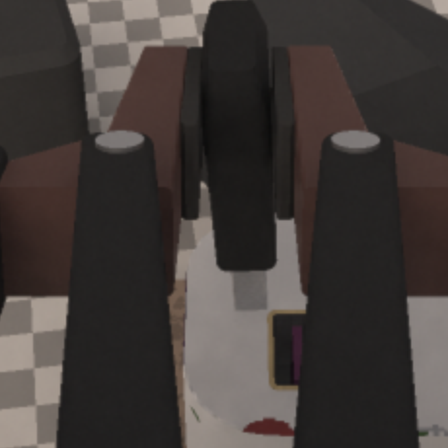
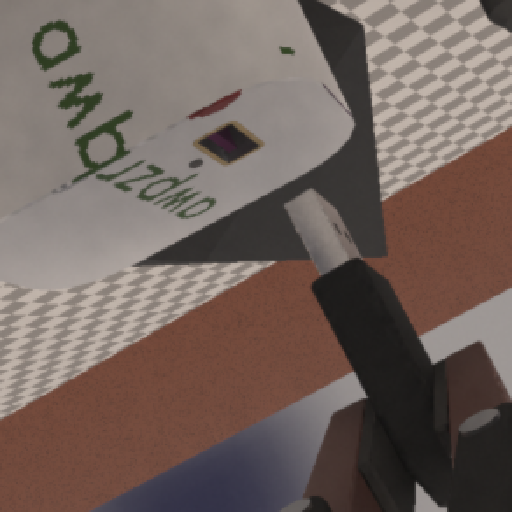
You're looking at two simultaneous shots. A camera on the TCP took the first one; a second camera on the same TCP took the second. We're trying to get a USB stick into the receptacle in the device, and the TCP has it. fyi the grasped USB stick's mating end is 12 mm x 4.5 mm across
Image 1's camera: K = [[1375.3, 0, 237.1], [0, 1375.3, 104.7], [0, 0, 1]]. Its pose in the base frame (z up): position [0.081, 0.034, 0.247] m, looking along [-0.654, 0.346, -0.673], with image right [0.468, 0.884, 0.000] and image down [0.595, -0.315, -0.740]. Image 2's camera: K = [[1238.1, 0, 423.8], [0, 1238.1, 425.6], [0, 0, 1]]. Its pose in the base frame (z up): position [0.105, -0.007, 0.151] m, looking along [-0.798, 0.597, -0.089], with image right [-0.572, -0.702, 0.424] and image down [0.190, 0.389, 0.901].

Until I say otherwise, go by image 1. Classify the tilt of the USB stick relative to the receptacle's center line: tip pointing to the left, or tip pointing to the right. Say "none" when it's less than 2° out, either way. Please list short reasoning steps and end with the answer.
Tip at [250, 275]
30 mm back along its center line: [239, 126]
If it were straight, that would be at [252, 115]
The difference has a component of 12.4 px to the left
At about 8.15 px/mm, that's 12.4 / 8.15 = 1.5 mm
Its rear end leans asin(1.5 / 30) = 3° that way, so its tip points to the right
So: right
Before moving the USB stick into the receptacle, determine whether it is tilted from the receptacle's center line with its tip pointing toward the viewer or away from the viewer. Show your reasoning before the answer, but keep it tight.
Tip at [250, 275]
30 mm back along its center line: [239, 126]
If it were straight, that would be at [252, 115]
The difference has a component of 10.7 px toward the viewer
At about 5.56 px/mm, that's 10.7 / 5.56 = 1.9 mm
Its rear end leans asin(1.9 / 30) = 4° that way, so its tip points away from the viewer
So: away
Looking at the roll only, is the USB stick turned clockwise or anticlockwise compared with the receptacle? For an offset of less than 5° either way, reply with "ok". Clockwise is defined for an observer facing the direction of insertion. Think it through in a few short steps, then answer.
Across its tip, its midline runs from [234, 276] to [267, 275]
Matched to the receptacle, that would run from [234, 276] to [267, 275]
So it's rolled about 0°
So: ok
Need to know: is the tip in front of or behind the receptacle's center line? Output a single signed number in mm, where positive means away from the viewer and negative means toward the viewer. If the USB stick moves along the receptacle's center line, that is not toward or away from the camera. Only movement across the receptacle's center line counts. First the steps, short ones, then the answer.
Image 1: tip at [250, 275], receptacle at [291, 349]
Image 2: tip at [310, 206], receptacle at [229, 143]
Let g be the gap along the axis, d the offset away from image 1's camera, and s the offset to the right in image 1
s ≈ -6.0 mm
In image 1 it looks 9.7 mm out along the axis: 0.61 g + 0.79 d + 0.02 s = 9.7
In image 2 it looks 11.9 mm out along the axis: 0.94 g + 0.34 d + 0.06 s = 11.9
Solving: g = 11.9 mm, d = 3.3 mm
So: +3.3
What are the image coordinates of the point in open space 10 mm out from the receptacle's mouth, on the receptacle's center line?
[293, 303]
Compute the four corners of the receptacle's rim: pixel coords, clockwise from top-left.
[272, 313], [308, 313], [312, 386], [274, 386]
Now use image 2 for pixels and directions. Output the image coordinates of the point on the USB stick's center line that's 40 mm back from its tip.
[444, 461]
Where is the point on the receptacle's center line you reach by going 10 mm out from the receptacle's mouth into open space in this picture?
[259, 208]
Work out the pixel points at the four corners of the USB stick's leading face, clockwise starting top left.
[282, 203], [311, 186], [336, 208], [309, 224]
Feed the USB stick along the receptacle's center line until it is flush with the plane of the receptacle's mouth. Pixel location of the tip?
[274, 129]
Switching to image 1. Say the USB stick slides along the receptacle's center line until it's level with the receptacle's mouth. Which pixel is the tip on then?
[250, 330]
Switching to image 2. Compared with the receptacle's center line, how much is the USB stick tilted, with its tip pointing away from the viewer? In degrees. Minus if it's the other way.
+4
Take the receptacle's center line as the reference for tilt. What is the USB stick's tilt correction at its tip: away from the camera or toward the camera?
The tip needs 4° toward the camera.
